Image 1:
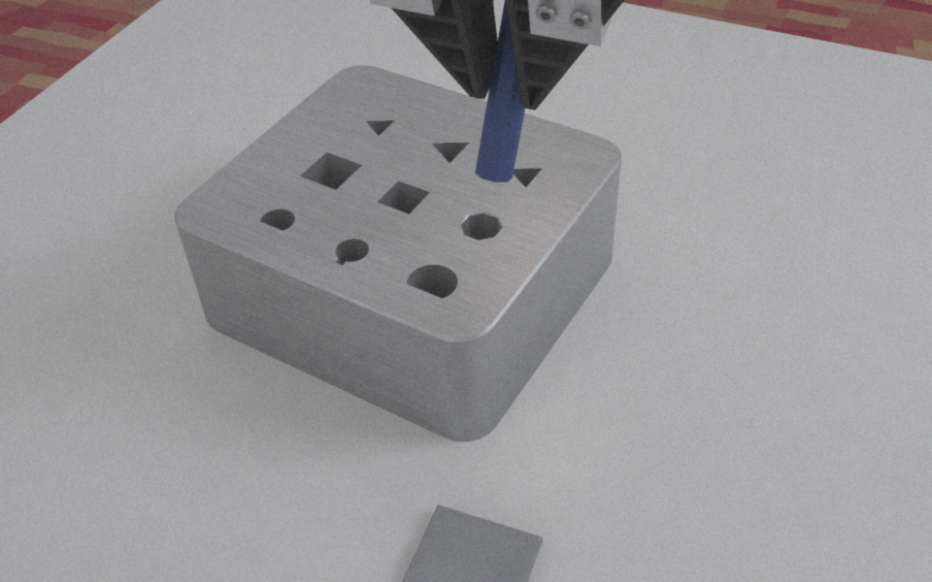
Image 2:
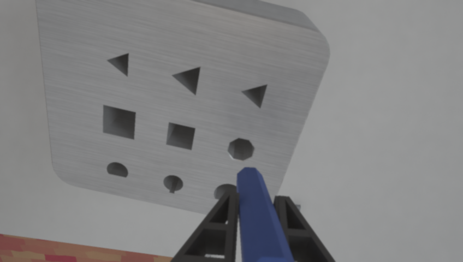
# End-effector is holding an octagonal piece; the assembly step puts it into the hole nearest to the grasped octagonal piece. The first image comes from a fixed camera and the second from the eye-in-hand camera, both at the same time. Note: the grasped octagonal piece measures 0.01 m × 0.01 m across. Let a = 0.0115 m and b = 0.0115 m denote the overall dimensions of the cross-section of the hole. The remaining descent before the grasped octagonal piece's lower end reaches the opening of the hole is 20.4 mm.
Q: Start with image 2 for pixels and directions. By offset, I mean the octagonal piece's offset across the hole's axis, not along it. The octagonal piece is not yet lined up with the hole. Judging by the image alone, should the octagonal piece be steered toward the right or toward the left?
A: Toward the left

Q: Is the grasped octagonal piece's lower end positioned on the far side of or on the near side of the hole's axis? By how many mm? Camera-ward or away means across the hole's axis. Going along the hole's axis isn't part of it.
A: 0.3 mm to the far side

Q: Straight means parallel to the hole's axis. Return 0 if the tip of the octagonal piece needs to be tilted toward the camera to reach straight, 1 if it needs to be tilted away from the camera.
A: 0

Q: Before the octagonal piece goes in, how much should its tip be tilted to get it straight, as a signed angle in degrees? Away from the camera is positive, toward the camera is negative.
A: -21°

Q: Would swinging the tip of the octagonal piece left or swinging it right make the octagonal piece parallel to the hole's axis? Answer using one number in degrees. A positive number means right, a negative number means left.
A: +4

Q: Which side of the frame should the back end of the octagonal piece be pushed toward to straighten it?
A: Left

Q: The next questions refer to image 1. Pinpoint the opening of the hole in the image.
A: (481, 225)

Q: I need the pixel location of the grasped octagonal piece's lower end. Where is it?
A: (493, 175)

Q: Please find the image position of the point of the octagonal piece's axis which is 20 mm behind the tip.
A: (505, 108)

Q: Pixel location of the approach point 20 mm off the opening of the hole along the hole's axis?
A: (479, 173)

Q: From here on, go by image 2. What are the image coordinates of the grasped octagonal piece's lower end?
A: (249, 179)

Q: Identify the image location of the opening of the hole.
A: (240, 150)

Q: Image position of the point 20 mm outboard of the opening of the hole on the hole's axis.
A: (238, 177)

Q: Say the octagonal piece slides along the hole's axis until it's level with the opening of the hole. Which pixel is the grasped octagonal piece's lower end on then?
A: (250, 151)

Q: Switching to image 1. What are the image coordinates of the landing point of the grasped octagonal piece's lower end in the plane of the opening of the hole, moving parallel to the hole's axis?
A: (494, 229)

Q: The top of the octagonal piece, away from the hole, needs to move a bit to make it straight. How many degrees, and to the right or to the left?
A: 11° to the left
